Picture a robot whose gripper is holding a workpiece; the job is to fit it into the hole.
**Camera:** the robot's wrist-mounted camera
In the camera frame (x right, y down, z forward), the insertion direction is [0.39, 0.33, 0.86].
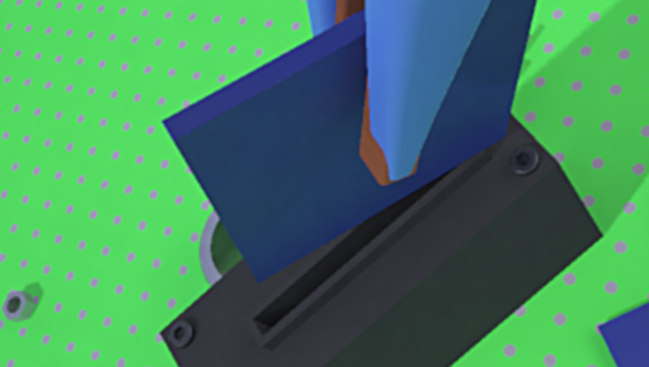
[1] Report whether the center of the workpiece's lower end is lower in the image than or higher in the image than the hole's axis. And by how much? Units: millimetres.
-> 4 mm higher
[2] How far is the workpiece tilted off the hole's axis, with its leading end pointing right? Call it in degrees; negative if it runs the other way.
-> -21
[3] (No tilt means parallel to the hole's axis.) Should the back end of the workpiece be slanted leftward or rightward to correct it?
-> It should be slanted leftward.
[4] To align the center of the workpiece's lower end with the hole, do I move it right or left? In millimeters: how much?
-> 9 mm left
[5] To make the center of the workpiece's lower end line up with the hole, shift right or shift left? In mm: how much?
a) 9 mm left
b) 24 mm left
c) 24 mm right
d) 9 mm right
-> a
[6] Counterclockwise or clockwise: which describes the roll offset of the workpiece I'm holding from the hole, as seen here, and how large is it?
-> Clockwise, 4°.
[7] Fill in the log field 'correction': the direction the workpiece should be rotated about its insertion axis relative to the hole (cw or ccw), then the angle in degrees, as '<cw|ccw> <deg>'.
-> ccw 4
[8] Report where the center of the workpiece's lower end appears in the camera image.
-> [380, 202]
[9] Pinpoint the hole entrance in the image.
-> [361, 236]
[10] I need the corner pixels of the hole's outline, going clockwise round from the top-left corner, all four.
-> [251, 319], [461, 135], [475, 150], [262, 336]
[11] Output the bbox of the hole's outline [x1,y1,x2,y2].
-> [251, 135, 475, 336]
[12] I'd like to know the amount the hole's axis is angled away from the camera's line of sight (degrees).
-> 30
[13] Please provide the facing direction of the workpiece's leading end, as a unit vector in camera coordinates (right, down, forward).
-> [0.03, 0.36, 0.93]
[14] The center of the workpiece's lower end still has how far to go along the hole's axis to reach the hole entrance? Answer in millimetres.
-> 10 mm
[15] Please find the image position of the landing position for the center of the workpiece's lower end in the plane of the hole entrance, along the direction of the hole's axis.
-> [397, 215]
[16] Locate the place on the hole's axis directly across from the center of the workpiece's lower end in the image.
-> [343, 223]
